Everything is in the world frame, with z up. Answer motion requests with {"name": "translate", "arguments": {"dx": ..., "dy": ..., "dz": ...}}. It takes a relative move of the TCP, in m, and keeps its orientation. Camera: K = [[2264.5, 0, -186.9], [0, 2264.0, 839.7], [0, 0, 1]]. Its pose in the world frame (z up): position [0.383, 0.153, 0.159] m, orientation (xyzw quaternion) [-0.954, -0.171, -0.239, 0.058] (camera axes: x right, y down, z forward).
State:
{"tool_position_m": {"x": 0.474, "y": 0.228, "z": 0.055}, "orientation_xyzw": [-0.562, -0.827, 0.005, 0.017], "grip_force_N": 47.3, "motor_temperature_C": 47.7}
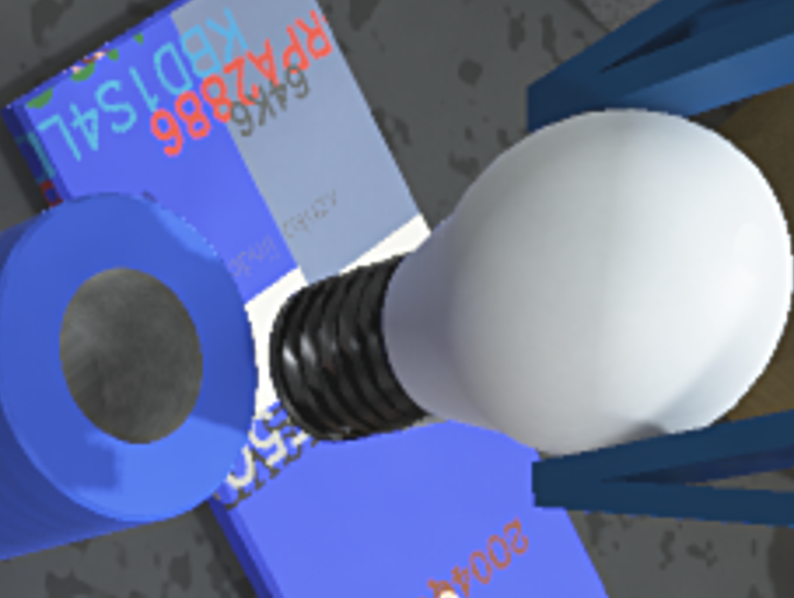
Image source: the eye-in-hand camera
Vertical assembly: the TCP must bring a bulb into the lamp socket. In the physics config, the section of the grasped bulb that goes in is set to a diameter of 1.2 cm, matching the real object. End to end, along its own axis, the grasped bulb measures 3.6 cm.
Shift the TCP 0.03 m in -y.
{"name": "translate", "arguments": {"dx": 0.000, "dy": -0.030, "dz": 0.000}}

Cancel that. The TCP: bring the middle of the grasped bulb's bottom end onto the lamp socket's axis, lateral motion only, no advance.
{"name": "translate", "arguments": {"dx": -0.014, "dy": -0.006, "dz": 0.000}}
